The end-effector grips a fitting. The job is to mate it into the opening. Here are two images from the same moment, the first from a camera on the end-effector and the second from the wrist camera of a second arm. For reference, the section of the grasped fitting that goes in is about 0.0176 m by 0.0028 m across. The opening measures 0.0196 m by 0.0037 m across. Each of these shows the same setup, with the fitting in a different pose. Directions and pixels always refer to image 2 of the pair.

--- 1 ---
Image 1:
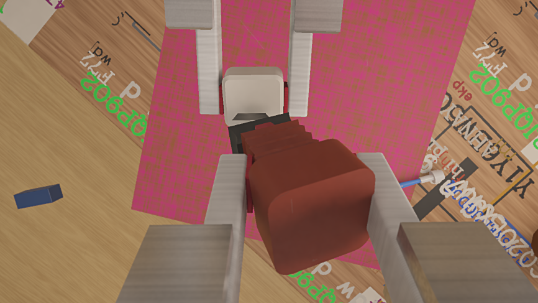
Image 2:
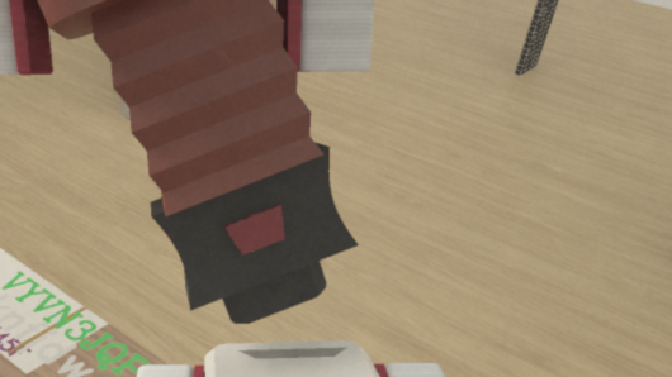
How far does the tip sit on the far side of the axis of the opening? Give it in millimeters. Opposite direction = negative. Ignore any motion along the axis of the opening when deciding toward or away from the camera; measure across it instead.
+0.7
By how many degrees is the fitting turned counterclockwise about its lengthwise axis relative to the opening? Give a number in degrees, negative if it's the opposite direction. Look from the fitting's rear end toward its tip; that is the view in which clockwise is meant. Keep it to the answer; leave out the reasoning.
+5
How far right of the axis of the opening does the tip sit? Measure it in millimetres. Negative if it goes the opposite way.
-2.3
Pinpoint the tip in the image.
[281, 308]
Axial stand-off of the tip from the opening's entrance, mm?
8.0 mm

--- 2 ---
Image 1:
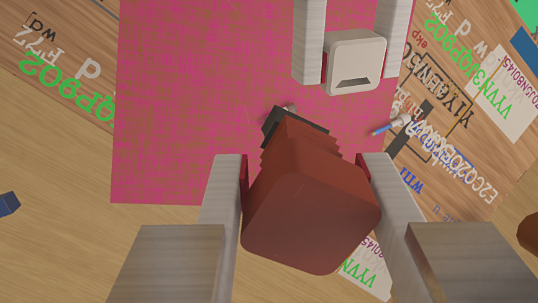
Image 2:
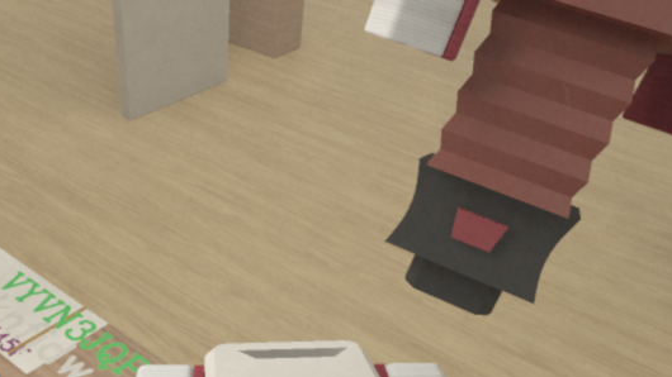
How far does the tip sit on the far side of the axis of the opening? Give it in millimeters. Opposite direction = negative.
+22.2
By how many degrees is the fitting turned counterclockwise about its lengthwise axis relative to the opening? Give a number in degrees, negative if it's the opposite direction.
-28
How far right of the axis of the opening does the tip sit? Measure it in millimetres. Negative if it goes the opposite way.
+26.0
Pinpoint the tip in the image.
[444, 299]
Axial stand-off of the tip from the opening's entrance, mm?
3.7 mm
